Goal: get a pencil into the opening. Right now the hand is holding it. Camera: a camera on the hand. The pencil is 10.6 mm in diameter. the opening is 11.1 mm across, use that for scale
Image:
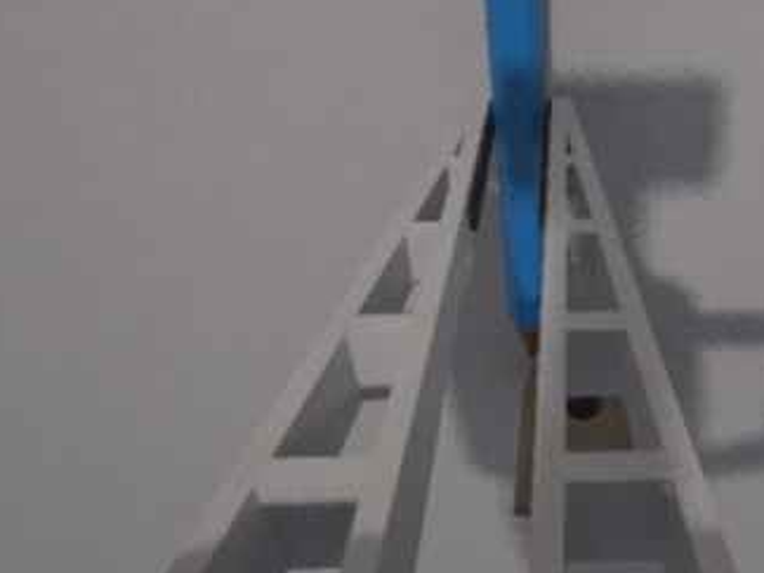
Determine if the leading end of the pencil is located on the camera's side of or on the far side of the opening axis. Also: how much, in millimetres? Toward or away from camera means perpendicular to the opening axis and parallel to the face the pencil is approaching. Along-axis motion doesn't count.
Far side, 3.7 mm
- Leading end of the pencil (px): (531, 356)
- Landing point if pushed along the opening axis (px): (528, 372)
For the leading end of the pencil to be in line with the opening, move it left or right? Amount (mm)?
Right, 15.0 mm
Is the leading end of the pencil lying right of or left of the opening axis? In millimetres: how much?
Left, 15.0 mm
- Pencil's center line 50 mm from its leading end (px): (523, 199)
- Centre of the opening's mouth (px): (581, 400)
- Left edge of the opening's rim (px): (560, 394)
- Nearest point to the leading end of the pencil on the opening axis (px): (586, 384)
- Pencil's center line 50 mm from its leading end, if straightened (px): (564, 208)
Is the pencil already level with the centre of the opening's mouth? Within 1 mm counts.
No
